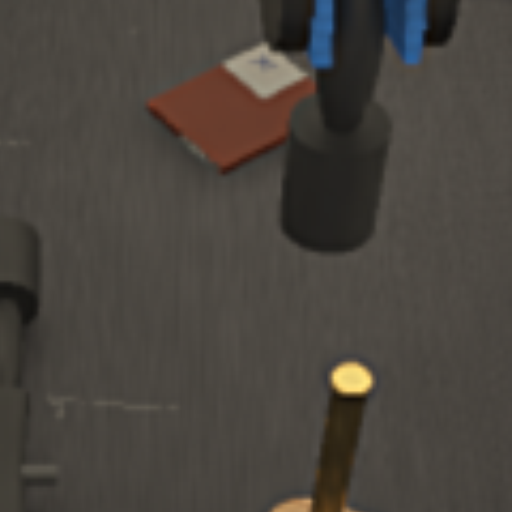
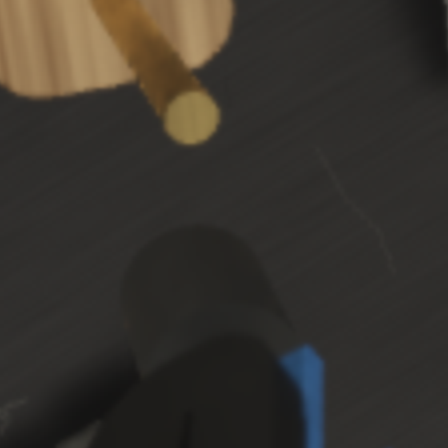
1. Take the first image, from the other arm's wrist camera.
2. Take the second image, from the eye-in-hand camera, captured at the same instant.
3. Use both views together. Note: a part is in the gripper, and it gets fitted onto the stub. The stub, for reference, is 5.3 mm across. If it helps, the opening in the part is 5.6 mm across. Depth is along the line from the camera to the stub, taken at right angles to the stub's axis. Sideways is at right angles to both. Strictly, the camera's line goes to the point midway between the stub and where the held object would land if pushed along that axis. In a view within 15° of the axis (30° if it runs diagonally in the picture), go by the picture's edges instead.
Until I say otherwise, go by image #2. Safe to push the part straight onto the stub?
Not yet. Swing the part's back end 3° right, pivoting on its leading end. Move the part 8 mm right and 6 mm closer to the camera. Then guide it straight on.
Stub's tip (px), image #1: [351, 378]
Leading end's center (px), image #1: [326, 222]
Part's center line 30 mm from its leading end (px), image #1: [353, 32]
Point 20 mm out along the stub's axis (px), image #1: [370, 279]
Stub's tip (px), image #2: [192, 118]
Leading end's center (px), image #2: [192, 292]
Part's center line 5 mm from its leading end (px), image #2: [202, 316]
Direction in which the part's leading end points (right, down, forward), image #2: [-0.18, -0.27, 0.95]
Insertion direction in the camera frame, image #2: [-0.21, -0.24, 0.95]
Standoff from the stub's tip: 22 mm
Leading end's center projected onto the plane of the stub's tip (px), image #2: [148, 206]
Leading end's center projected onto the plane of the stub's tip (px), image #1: [309, 334]
